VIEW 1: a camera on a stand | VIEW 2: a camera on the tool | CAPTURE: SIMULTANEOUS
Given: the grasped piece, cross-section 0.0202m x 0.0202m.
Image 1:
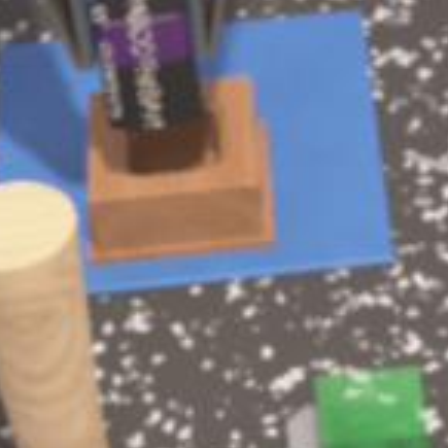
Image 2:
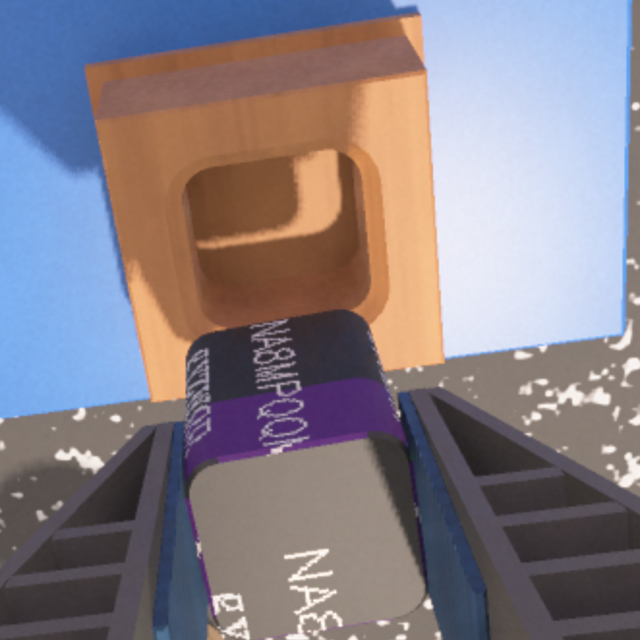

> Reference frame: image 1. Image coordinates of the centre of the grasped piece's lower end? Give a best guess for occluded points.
x=154, y=100
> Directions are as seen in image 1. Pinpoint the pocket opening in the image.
x=170, y=135
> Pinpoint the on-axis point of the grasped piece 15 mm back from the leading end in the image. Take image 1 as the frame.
x=146, y=43
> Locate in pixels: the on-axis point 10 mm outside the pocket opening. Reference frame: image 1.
x=165, y=101
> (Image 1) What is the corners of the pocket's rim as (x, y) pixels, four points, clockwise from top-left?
x=123, y=110, x=216, y=100, x=220, y=162, x=123, y=172
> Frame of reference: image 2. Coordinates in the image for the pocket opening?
x=279, y=249
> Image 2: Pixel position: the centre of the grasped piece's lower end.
x=287, y=402
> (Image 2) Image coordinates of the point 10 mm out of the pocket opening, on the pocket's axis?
x=284, y=284
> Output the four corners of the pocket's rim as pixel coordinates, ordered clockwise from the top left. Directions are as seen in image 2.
x=176, y=178, x=360, y=150, x=375, y=316, x=203, y=340
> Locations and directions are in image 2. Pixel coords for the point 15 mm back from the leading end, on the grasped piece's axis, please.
x=298, y=470
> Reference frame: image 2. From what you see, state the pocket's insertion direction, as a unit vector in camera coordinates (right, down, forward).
[0.00, -0.50, 0.87]
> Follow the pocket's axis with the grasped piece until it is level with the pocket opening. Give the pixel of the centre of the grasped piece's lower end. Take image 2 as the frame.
x=277, y=324
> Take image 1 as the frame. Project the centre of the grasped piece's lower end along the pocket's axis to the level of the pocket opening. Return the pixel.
x=165, y=165
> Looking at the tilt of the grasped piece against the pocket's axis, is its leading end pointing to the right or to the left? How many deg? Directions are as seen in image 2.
Left, 1 degree
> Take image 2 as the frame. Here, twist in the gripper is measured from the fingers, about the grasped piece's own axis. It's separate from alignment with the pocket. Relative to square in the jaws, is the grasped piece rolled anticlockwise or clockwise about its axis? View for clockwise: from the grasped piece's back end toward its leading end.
Anticlockwise
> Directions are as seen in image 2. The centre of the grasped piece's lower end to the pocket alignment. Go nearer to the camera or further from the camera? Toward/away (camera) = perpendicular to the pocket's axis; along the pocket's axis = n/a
Nearer
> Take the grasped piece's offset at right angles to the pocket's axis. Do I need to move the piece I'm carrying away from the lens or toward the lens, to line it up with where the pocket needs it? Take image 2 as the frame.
I need to move it toward the lens.
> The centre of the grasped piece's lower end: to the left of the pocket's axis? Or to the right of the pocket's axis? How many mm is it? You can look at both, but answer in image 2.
Left, 1.5 mm
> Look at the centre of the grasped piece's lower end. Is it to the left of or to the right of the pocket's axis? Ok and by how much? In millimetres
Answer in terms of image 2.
Left, 1.5 mm
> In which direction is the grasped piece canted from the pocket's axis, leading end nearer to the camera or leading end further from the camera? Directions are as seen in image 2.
Further
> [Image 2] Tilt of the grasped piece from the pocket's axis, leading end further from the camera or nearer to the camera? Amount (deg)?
Further, 3 degrees
